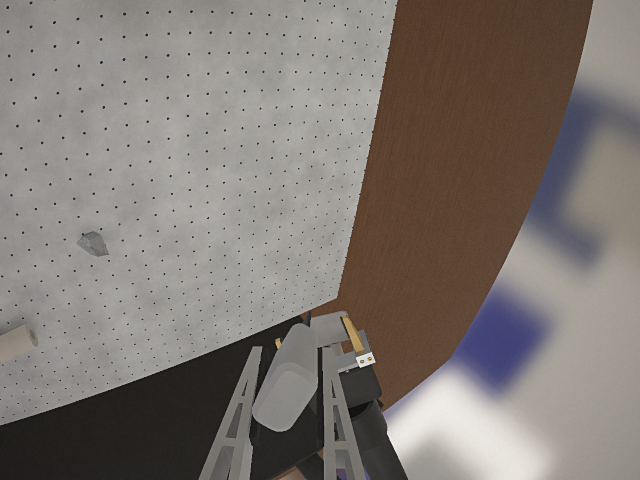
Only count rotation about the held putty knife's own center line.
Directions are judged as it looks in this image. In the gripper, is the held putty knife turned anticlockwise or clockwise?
clockwise

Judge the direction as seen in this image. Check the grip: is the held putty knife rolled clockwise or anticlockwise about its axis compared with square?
clockwise
